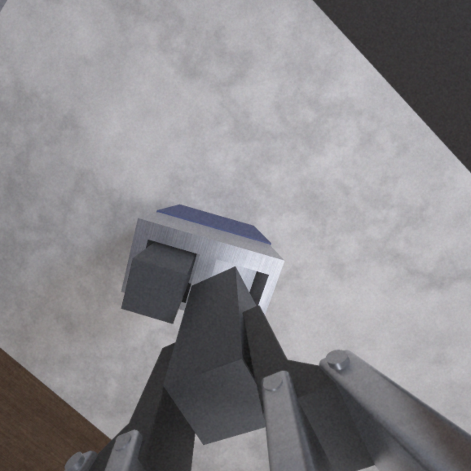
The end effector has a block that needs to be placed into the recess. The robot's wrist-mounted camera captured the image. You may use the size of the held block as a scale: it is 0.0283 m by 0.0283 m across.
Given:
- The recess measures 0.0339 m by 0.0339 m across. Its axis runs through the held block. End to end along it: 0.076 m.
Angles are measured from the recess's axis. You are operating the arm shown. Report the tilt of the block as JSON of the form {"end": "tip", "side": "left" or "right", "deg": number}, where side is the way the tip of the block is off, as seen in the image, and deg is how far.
{"end": "tip", "side": "right", "deg": 2}

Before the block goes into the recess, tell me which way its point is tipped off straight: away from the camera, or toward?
Toward

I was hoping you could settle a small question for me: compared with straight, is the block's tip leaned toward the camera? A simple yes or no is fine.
Yes

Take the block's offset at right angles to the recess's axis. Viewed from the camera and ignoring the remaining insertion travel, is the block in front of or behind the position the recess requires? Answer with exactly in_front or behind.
in_front

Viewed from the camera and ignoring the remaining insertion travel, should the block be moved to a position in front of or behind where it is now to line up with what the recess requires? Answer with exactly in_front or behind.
behind

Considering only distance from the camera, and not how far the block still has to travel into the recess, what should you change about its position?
Move it farther from the camera

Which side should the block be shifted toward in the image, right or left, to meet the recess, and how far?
Right, 7 mm
